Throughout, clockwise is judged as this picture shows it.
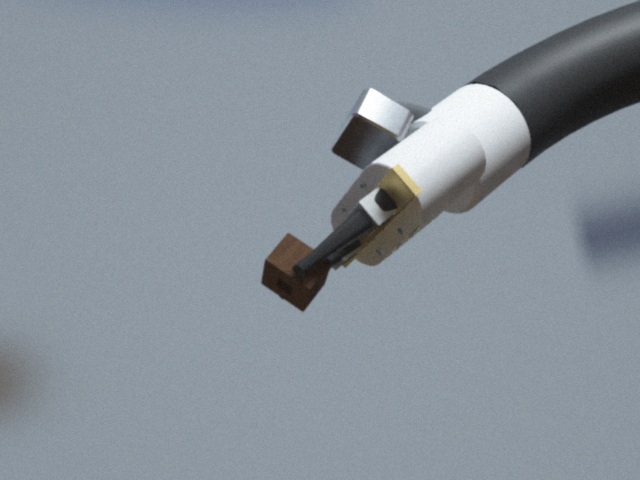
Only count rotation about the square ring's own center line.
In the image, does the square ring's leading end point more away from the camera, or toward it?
toward
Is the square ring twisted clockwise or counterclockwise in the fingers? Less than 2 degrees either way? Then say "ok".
counterclockwise
